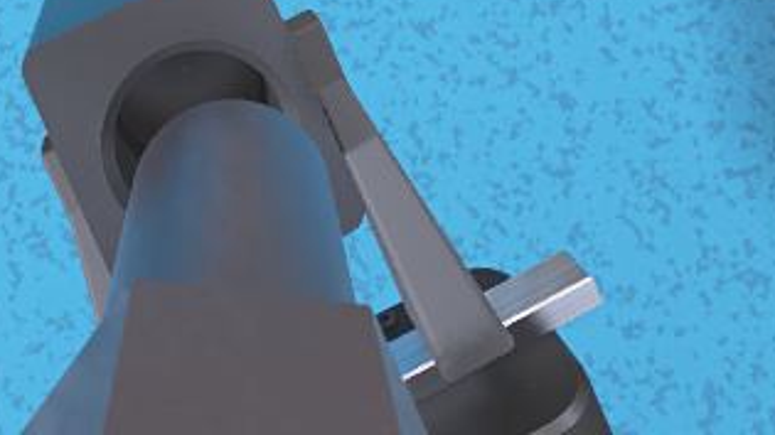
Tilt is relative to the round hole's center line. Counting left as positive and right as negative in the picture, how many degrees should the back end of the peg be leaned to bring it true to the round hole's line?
-7°
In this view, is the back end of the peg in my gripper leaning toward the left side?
Yes
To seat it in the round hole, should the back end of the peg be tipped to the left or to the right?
right
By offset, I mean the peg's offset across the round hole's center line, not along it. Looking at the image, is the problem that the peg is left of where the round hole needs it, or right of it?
It's right of it.
